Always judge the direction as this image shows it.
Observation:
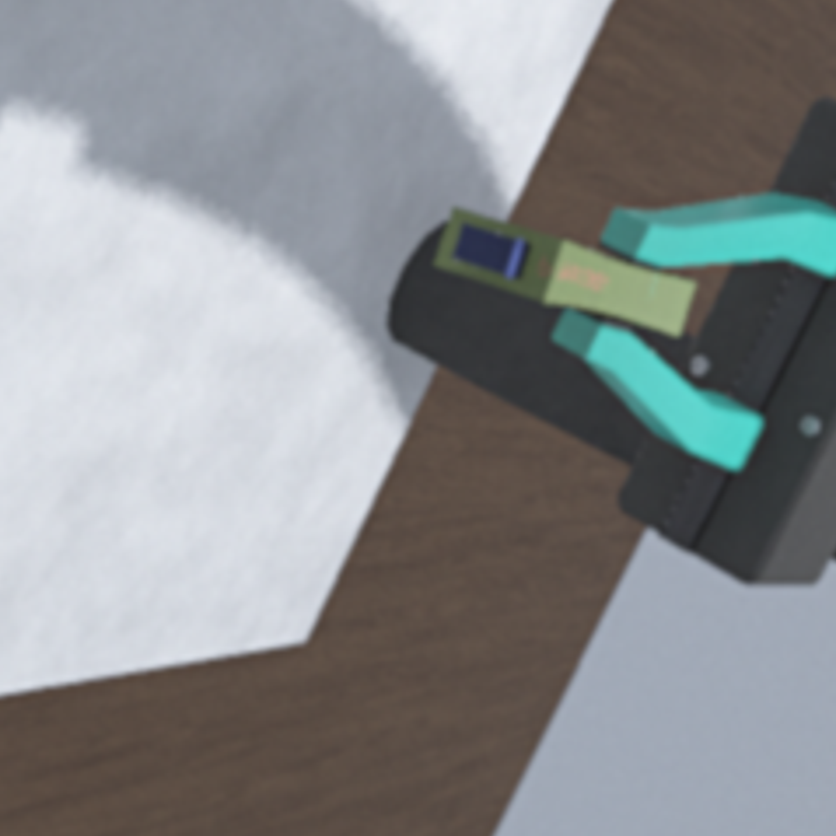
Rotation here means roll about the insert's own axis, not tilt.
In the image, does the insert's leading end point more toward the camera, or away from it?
toward
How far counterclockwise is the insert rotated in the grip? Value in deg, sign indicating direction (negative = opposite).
9
